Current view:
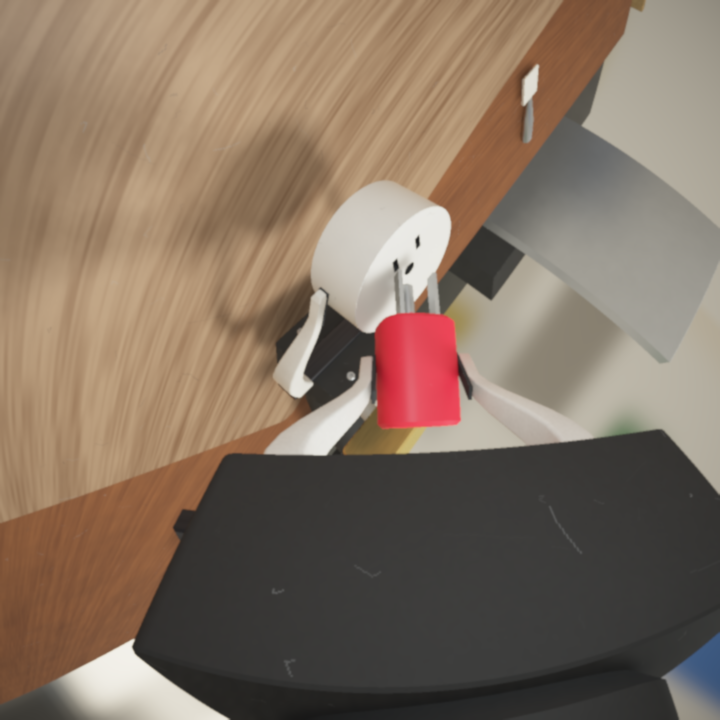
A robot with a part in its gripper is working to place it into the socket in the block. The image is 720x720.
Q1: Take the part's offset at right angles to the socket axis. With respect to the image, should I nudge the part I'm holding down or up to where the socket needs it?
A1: up
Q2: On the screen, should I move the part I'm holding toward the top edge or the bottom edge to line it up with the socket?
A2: top
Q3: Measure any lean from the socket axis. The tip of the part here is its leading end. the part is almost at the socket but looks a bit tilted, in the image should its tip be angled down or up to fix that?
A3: its tip should be angled down.
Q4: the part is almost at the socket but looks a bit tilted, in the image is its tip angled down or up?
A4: its tip is angled up.
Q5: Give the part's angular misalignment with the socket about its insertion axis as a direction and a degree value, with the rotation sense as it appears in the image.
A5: clockwise 18 deg
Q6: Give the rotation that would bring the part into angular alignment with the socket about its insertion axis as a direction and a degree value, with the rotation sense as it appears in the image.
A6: anticlockwise 18 deg
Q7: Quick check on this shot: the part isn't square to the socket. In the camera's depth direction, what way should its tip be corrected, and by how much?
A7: Toward the camera, 15°
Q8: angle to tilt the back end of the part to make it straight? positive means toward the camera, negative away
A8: -15°
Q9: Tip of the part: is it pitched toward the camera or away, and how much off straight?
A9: Away, 15°
